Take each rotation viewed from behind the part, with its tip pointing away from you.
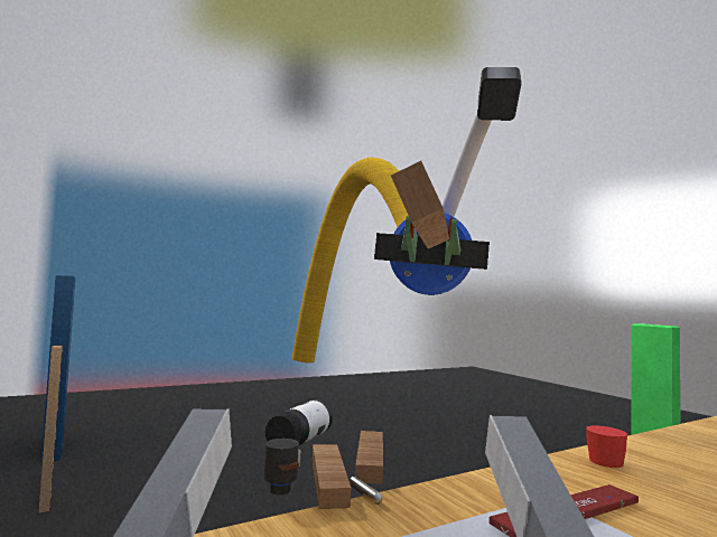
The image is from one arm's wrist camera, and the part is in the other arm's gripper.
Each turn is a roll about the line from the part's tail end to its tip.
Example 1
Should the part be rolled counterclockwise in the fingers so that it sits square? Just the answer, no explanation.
yes
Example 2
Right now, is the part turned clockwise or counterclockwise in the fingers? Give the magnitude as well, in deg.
clockwise, 29°
